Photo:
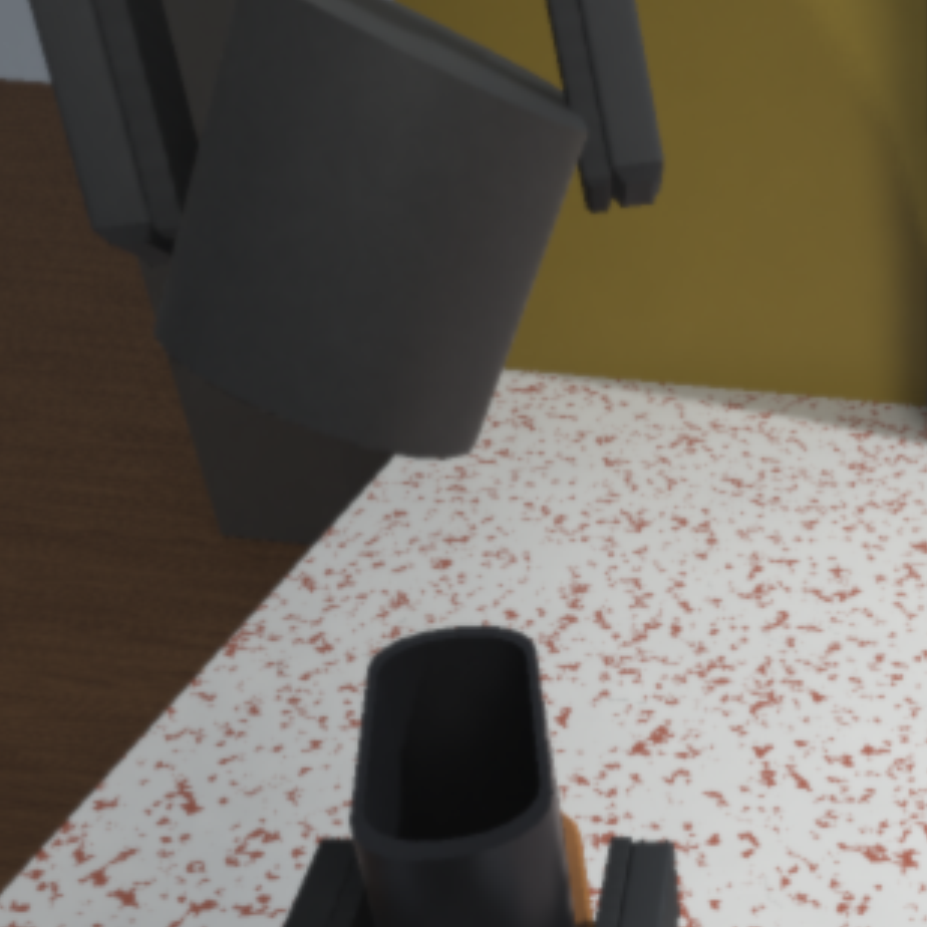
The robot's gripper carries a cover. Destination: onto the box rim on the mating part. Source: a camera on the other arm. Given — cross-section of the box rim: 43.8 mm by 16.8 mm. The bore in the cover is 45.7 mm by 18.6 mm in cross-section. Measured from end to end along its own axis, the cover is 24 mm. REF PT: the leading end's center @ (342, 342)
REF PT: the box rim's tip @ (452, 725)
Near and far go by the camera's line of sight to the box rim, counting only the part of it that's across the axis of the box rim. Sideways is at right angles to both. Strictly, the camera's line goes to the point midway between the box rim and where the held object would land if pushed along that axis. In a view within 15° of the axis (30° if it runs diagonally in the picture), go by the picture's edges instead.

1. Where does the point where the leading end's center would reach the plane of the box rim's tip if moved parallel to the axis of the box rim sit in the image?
(420, 713)
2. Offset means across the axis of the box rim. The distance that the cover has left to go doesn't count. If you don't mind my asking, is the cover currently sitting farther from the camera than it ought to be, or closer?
farther
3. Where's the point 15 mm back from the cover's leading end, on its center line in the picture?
(398, 160)
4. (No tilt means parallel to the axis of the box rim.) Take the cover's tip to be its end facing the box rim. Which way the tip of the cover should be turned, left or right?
It should be turned to the right.
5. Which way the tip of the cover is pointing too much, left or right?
It points too much to the left.
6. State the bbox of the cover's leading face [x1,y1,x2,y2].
[155, 247, 479, 461]
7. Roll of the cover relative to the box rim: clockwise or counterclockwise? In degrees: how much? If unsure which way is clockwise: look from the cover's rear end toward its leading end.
2° clockwise
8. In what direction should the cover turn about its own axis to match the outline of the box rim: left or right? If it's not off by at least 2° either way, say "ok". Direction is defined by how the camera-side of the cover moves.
ok
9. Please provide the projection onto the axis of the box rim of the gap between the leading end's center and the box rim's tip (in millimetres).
34.9
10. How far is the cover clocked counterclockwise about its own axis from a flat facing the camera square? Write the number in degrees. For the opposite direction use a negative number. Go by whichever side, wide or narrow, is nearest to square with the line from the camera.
-1
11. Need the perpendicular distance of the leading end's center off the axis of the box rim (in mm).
4.4
